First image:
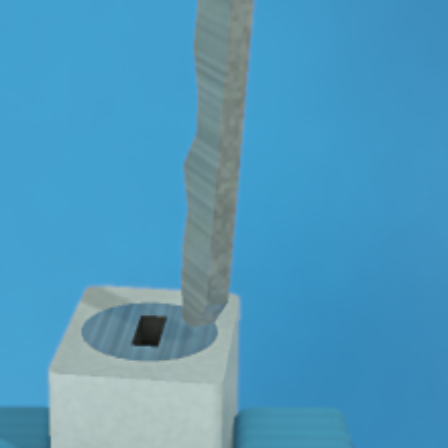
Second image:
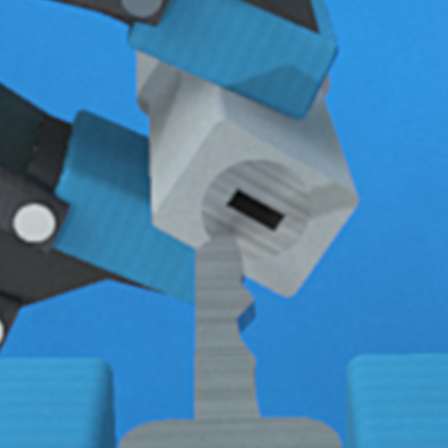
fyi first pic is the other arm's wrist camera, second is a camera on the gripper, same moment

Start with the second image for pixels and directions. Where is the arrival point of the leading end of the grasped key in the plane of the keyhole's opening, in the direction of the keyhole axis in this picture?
(223, 235)

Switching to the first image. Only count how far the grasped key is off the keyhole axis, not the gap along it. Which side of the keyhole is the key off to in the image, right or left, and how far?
Right, 4.2 mm

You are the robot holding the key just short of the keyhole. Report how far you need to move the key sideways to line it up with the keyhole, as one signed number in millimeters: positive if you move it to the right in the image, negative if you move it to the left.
-4.2 mm

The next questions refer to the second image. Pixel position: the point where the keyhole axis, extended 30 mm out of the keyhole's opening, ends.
(282, 351)

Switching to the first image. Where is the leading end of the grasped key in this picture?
(198, 320)

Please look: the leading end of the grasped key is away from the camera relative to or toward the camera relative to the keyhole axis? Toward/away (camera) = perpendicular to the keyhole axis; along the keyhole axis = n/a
Toward

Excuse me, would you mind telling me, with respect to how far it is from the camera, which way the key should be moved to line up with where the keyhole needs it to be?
Farther from the camera

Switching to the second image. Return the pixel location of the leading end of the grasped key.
(224, 243)

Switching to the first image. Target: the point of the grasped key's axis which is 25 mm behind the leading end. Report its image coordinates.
(220, 41)

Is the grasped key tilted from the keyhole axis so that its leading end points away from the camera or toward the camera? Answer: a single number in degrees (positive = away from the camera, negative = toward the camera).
1.3

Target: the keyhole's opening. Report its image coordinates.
(149, 331)

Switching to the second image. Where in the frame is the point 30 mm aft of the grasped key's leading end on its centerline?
(228, 406)

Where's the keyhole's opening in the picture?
(255, 210)

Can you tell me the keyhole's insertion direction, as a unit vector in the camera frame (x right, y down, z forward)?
[-0.06, -0.27, 0.96]

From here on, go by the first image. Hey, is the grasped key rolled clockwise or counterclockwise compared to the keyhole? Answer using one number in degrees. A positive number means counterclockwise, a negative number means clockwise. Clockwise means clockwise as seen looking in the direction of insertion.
33.5

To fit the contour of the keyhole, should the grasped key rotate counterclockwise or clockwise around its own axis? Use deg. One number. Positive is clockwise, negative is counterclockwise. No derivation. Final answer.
33.5

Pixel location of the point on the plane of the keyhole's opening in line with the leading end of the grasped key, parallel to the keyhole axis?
(197, 340)

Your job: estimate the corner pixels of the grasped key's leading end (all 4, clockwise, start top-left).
(182, 318), (203, 314), (213, 323), (192, 327)

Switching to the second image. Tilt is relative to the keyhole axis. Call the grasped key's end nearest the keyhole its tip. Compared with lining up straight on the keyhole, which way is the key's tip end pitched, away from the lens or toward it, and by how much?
Toward the lens, 2.2°

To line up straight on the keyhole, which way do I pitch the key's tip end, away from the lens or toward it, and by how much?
Away from the lens, 2.2°
